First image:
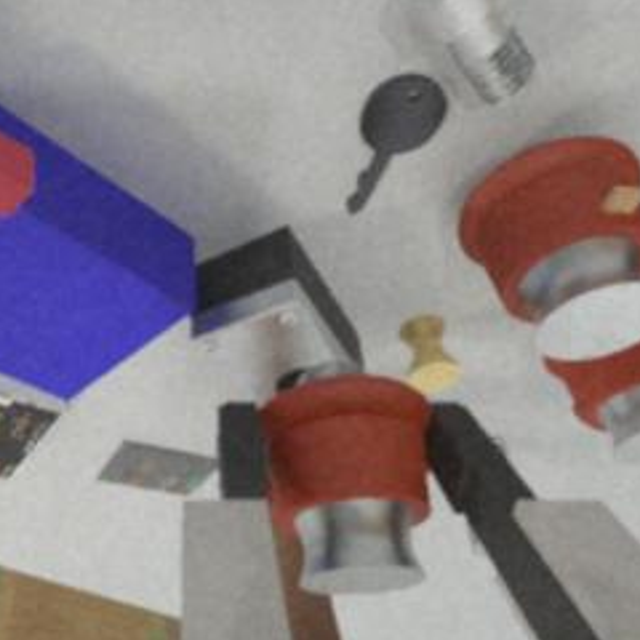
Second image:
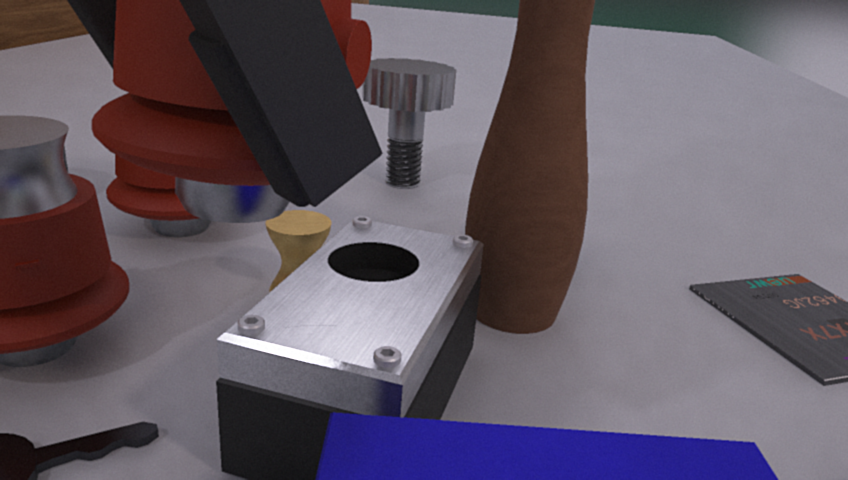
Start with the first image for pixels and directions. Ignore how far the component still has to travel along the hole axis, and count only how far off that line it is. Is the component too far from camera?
No
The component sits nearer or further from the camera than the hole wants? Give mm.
Nearer, 39.5 mm.
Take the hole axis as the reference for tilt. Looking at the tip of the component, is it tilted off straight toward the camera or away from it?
Toward
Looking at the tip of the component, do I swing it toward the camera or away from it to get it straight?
Away
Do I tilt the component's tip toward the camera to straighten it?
No.
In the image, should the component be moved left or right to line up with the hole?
Left
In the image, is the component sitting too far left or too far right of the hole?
Right
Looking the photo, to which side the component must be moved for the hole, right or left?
Left
